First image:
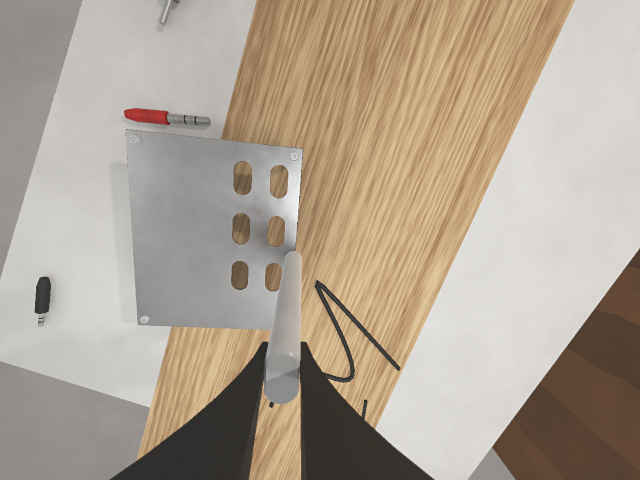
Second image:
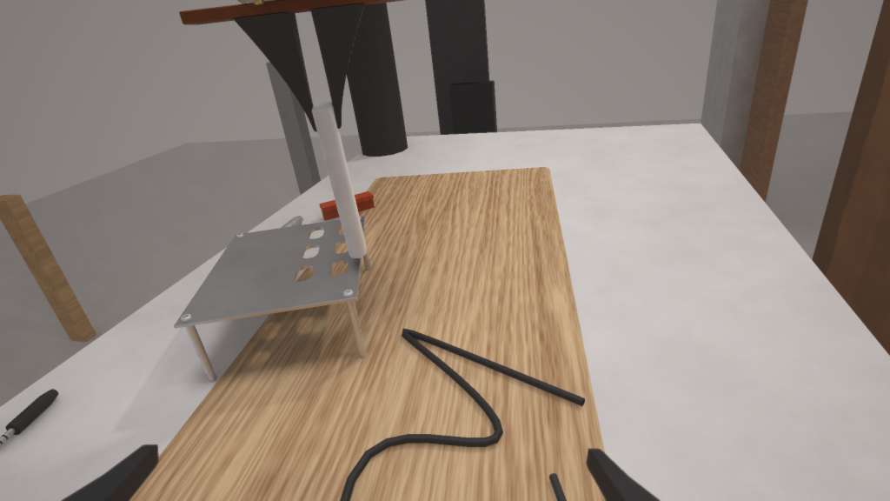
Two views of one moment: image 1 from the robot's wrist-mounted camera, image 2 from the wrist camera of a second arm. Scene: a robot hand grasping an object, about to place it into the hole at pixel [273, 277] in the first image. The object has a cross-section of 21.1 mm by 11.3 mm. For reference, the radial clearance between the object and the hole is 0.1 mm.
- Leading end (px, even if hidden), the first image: (293, 265)
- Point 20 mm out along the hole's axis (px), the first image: (270, 289)
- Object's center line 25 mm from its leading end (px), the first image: (291, 281)
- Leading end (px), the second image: (358, 251)
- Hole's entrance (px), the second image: (339, 267)
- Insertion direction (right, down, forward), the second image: [0.11, 0.88, 0.46]
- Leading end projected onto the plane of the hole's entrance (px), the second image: (359, 257)
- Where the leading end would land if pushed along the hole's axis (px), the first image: (293, 263)
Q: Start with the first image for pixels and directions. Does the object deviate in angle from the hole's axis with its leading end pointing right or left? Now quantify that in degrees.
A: Right, 1°
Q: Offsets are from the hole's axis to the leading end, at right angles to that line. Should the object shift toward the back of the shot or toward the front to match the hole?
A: Toward the back
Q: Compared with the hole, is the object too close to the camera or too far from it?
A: Too close
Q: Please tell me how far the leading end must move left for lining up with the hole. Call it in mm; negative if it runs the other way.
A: 12.0
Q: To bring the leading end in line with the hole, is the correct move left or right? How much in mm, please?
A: Left, 12.0 mm
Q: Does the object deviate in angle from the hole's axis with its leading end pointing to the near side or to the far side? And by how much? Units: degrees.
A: Near side, 4°
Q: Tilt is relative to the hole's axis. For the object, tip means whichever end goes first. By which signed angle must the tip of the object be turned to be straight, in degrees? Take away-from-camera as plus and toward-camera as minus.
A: +4°
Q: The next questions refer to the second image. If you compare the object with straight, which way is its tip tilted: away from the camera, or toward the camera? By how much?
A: Away from the camera, 3 degrees
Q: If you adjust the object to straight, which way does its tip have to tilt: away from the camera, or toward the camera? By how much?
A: Toward the camera, 3 degrees
